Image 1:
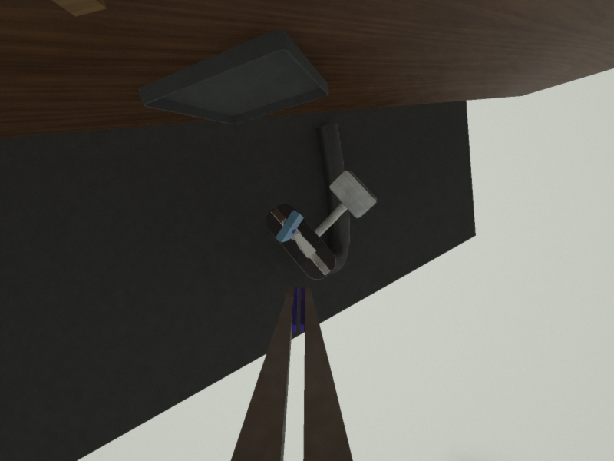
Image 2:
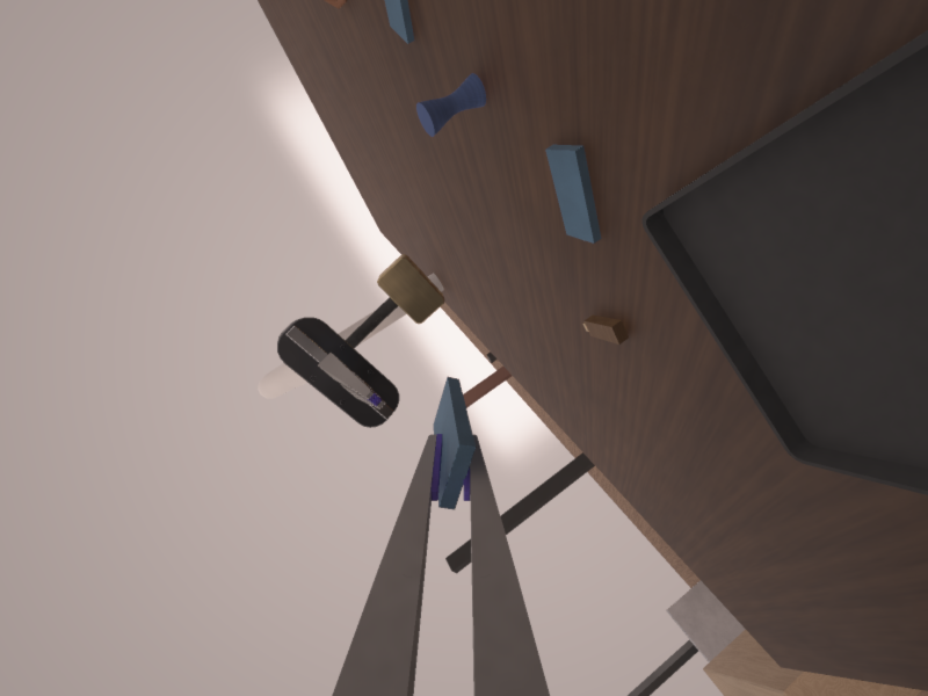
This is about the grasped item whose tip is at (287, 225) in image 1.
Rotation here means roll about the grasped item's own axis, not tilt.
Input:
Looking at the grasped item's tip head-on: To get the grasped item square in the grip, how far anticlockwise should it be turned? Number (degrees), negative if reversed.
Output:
-16

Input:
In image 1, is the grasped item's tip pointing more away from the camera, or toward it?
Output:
toward
